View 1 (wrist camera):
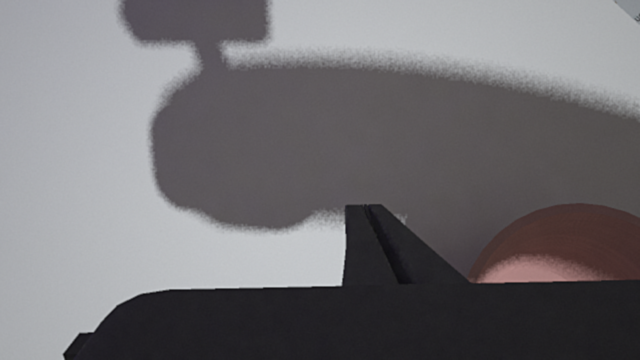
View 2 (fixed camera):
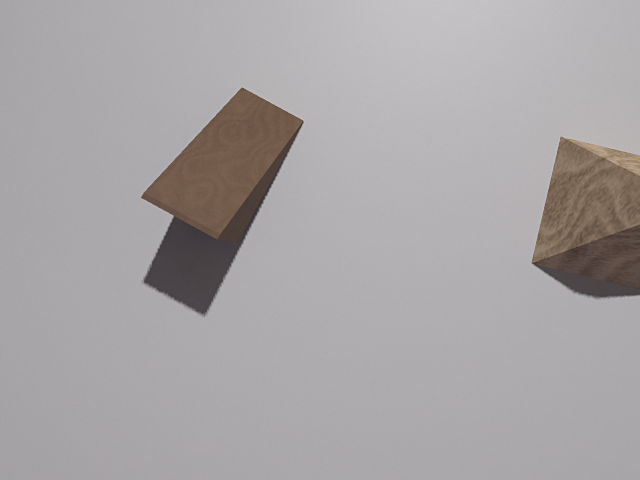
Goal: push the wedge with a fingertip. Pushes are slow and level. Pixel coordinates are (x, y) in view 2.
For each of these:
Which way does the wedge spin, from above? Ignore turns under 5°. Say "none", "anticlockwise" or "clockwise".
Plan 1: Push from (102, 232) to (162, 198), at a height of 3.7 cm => none
